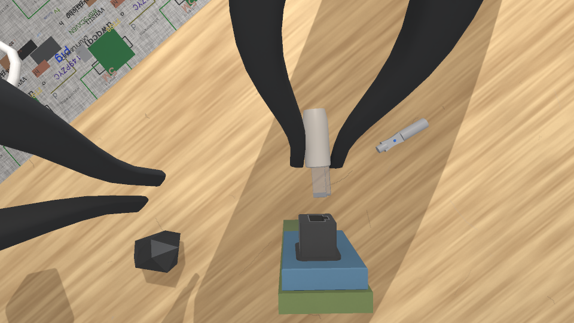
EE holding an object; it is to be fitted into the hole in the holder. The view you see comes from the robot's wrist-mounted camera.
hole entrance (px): (316, 218)
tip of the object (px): (319, 194)
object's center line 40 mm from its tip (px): (314, 115)
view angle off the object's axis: 77 deg
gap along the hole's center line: 11.1 mm
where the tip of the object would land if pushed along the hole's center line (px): (320, 216)
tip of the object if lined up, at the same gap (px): (316, 196)

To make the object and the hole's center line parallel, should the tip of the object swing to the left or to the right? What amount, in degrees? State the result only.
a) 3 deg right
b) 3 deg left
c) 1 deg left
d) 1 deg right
b

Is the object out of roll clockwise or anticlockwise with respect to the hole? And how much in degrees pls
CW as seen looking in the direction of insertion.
clockwise, 5 deg

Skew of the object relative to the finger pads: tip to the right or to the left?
right

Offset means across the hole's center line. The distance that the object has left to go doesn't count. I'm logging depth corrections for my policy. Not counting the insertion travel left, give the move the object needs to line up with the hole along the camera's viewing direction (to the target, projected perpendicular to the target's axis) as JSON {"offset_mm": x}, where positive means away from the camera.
{"offset_mm": -3.2}
